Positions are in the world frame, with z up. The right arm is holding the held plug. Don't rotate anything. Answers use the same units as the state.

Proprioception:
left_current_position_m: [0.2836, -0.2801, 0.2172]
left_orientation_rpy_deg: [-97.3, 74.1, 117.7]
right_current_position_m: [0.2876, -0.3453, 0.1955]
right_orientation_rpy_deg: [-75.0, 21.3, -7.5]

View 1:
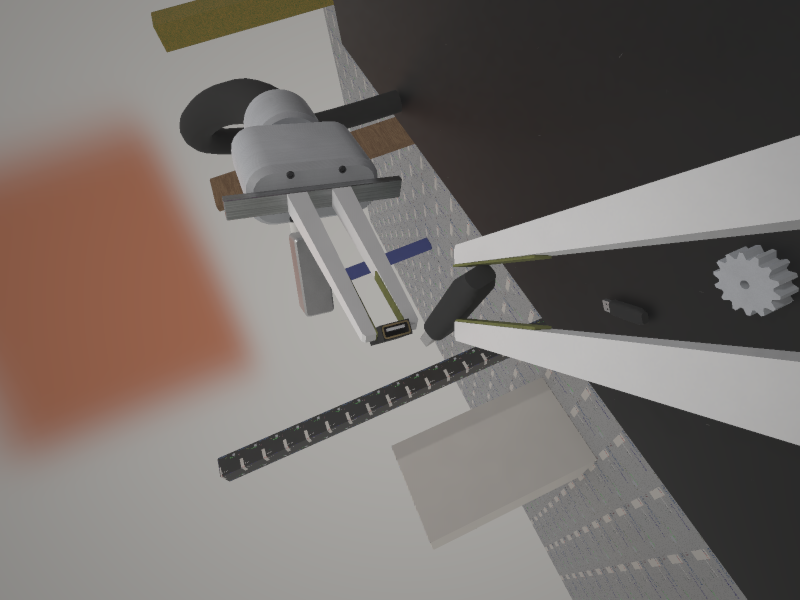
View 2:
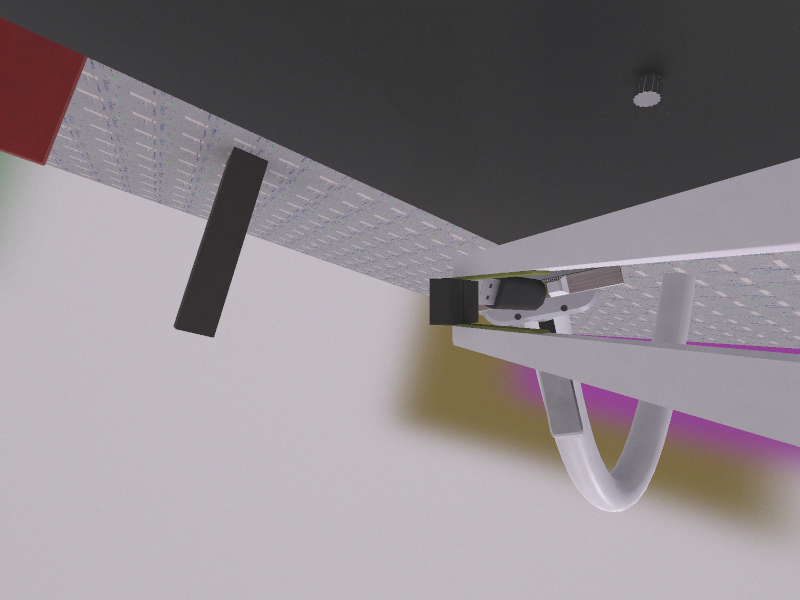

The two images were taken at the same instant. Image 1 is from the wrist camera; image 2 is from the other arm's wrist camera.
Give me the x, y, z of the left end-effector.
[0.2836, -0.2801, 0.2172]
